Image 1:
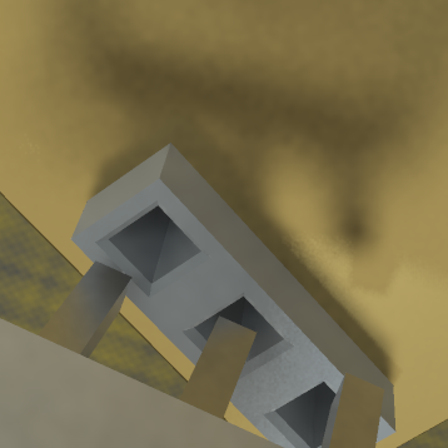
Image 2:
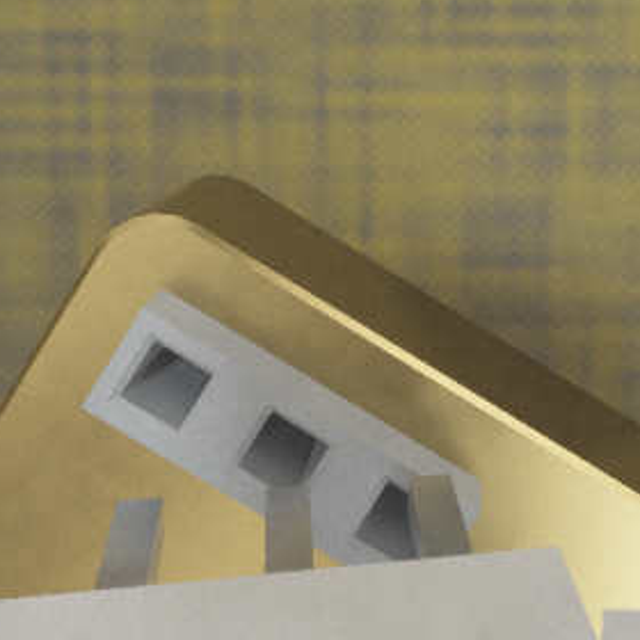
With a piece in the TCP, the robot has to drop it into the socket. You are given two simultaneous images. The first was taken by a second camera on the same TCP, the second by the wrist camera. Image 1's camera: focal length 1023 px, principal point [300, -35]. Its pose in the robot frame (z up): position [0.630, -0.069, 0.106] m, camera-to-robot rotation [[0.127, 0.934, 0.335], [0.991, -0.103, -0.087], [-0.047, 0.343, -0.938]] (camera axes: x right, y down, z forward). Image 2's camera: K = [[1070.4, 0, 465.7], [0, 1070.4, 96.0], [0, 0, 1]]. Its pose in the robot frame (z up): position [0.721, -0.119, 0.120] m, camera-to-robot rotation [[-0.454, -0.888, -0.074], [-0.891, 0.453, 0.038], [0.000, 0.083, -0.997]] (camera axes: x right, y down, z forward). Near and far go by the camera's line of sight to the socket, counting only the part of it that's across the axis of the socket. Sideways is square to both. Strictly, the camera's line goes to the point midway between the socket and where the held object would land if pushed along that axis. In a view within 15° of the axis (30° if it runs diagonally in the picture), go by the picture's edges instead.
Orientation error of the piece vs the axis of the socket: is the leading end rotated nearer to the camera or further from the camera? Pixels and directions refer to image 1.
further
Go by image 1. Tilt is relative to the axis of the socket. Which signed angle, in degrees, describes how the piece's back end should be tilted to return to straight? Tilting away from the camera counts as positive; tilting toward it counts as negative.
+8°
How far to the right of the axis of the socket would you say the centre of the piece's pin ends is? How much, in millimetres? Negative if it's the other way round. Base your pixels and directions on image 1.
-0.6
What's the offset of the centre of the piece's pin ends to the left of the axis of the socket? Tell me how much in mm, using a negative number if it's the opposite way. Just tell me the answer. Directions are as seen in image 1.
0.6
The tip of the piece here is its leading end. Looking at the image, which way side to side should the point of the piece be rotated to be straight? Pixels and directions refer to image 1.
Left
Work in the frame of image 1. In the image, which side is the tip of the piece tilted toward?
Right
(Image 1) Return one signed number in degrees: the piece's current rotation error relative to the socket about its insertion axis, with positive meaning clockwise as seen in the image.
-32
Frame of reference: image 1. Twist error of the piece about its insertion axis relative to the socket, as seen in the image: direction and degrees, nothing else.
counterclockwise 32°
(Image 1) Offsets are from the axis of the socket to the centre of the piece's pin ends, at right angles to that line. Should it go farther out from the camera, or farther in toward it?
Farther out from the camera, 2.7 mm.
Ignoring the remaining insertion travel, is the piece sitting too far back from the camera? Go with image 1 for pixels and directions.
No.
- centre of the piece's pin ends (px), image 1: [231, 341]
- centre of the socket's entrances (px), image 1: [238, 338]
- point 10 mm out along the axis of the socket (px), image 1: [225, 421]
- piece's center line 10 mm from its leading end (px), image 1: [201, 410]
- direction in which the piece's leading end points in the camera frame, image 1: [0.17, -0.19, 0.97]
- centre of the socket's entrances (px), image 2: [282, 459]
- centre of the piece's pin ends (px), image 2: [288, 506]
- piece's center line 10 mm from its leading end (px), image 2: [289, 580]
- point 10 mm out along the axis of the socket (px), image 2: [260, 513]
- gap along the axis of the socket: 3.6 mm
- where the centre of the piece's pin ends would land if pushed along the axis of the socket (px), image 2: [295, 487]
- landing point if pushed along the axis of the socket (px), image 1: [235, 314]
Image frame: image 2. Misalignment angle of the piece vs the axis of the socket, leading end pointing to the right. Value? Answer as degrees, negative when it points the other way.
-11
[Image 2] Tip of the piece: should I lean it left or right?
Right.
